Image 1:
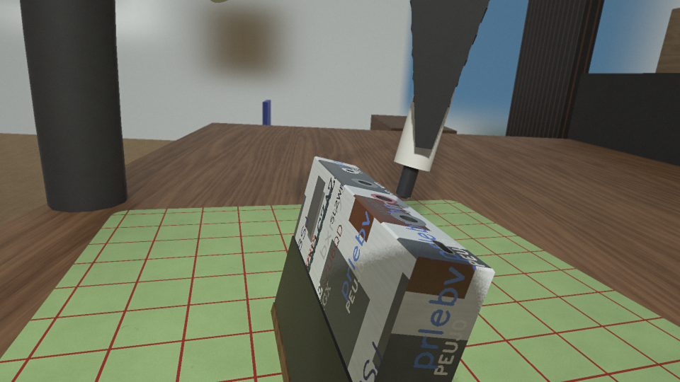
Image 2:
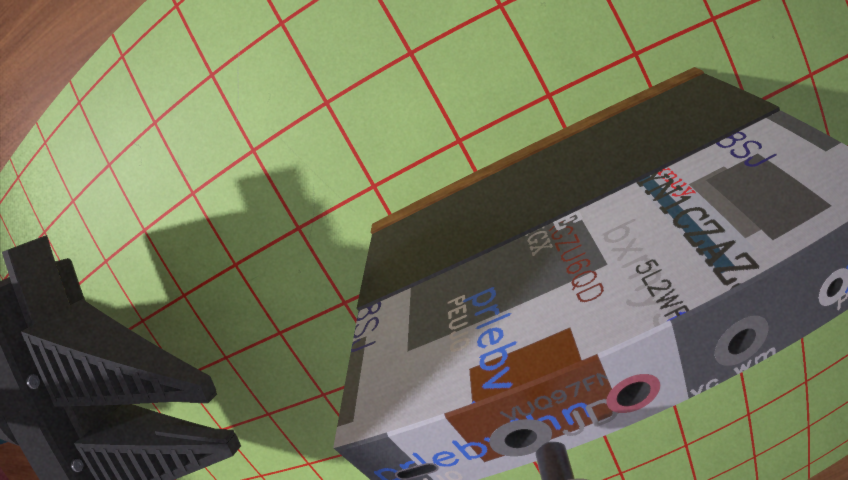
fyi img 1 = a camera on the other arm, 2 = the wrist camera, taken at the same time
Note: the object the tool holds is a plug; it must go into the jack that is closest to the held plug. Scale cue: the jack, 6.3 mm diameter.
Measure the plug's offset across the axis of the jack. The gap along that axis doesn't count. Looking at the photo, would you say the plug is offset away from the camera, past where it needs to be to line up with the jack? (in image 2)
No
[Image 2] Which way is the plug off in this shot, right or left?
It's off to the right.
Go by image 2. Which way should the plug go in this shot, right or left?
It should go left.
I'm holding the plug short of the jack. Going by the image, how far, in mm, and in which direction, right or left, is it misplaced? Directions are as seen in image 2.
4.9 mm, right
